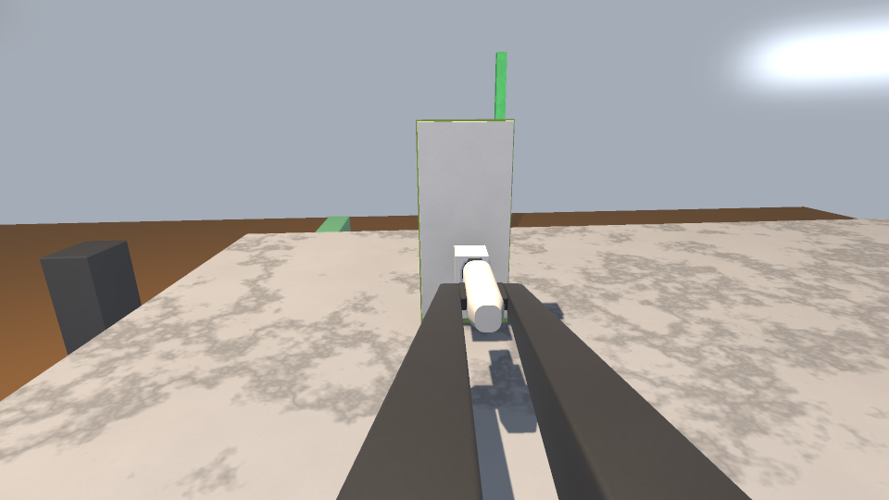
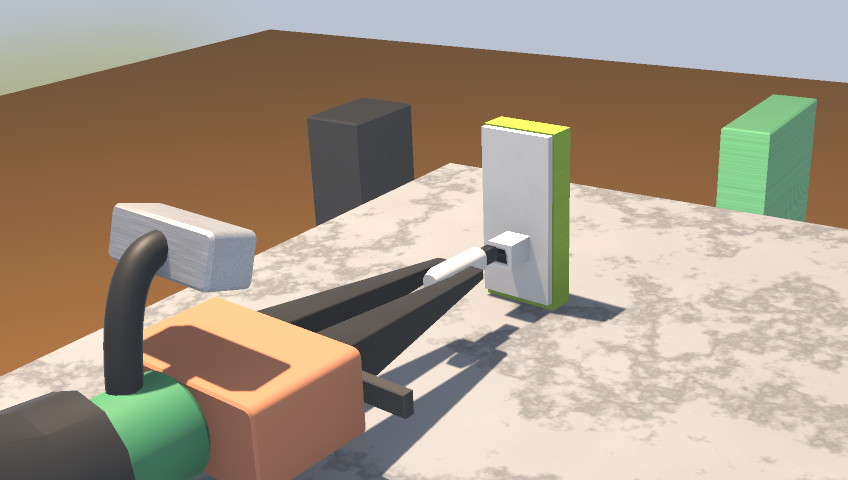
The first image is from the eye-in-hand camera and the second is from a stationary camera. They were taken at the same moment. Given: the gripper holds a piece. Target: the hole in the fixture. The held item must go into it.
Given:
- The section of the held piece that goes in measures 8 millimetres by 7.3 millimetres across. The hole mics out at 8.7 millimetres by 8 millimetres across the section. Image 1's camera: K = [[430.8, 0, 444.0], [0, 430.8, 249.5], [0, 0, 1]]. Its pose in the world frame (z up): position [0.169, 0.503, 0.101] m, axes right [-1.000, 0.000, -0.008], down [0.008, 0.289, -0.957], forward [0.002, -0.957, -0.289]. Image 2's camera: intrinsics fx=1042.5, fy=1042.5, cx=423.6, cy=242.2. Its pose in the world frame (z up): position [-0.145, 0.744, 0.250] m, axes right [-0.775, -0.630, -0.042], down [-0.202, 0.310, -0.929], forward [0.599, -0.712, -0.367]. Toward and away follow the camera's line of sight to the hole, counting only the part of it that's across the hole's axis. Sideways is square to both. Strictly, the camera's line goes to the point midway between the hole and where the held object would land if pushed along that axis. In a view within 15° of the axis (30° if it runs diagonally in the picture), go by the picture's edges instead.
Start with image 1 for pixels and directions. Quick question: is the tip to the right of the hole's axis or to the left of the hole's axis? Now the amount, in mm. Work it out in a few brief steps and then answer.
Tip at (474, 266), hole at (471, 271)
Gap along the axis ≈ 8.5 mm
Pushed straight in, it lands at (473, 259)
Its miss has a component of 3.9 px right
Scale that way ≈ 2.26 px/mm
Offset = 3.9 / 2.26 = 1.7 mm
Final answer: 1.7 mm right
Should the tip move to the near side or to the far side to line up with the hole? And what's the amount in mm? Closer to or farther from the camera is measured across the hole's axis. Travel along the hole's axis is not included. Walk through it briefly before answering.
Image 1: tip at (474, 266), hole at (471, 271)
Image 2: tip at (491, 251), hole at (500, 255)
Let g be the gap along the axis, d the offset away from image 1's camera, and s the offset to the right in image 1
s ≈ 1.7 mm
In image 1 it looks -2.0 mm out along the axis: 0.34 g + 0.94 d - 0.01 s = -2.0
In image 2 it looks 2.8 mm out along the axis: 0.66 g + 0.31 d - 0.69 s = 2.8
Solving: g = 8.4 mm, d = -5.2 mm
Final answer: 5.2 mm to the far side
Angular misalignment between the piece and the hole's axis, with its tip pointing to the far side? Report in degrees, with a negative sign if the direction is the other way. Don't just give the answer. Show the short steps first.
If it were straight, the piece would be seen about 19° from end-on
It's seen about 18° from end-on
Its back end leans 19 - 18 = 1° to the near side, so its tip points to the far side
Final answer: 1
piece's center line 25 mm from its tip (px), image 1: (480, 286)
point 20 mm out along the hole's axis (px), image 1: (474, 288)
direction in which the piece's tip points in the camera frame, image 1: [-0.01, -0.27, 0.96]
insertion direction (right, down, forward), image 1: [0.00, -0.29, 0.96]
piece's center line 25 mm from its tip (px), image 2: (463, 266)
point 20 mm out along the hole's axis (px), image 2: (477, 267)
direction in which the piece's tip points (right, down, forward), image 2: [0.62, -0.29, 0.73]
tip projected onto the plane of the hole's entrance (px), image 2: (501, 246)
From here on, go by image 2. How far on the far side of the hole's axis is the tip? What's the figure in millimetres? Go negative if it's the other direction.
-3.7
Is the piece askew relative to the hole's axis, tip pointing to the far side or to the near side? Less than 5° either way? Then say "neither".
neither
